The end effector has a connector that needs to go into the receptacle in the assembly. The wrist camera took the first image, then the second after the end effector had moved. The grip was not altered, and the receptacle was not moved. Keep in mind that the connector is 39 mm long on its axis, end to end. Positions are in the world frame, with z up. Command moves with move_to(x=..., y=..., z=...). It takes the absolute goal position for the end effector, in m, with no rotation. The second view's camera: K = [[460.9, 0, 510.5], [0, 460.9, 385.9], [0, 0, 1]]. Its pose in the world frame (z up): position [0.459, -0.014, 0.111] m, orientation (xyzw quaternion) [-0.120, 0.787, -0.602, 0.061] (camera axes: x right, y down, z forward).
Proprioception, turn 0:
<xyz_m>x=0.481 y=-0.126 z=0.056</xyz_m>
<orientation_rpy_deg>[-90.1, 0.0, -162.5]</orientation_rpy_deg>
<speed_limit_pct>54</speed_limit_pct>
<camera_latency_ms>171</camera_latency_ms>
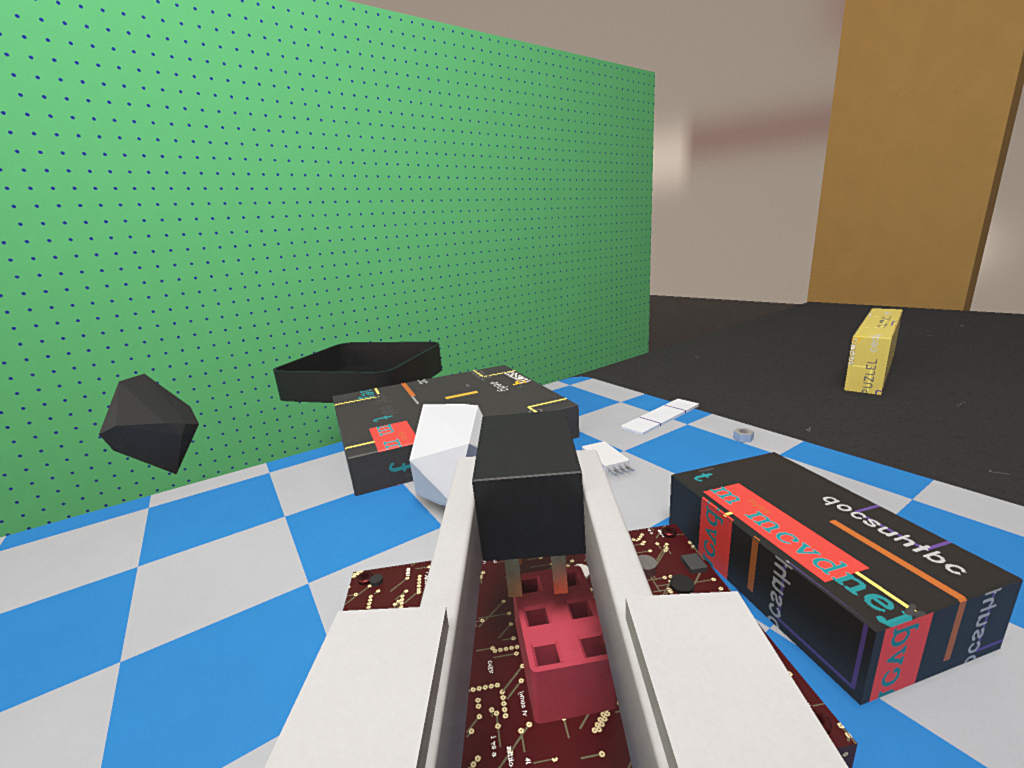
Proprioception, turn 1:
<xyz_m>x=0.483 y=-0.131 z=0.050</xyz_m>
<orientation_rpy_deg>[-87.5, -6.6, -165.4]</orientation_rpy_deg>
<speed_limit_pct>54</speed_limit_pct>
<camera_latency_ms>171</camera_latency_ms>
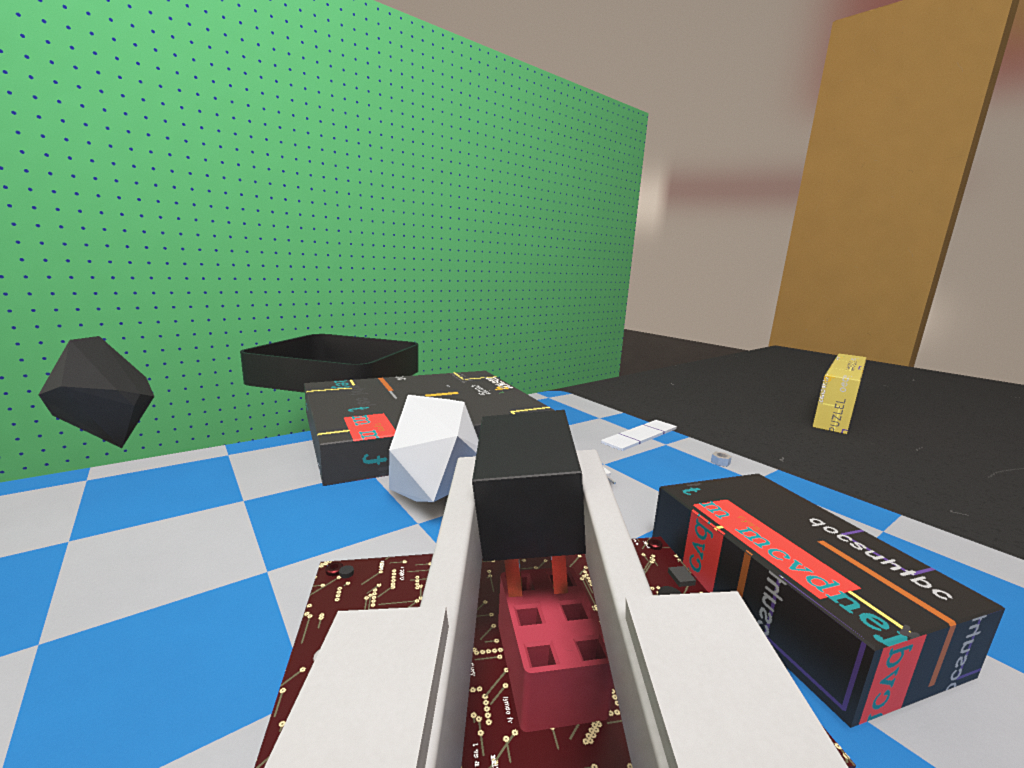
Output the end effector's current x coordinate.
0.483 m
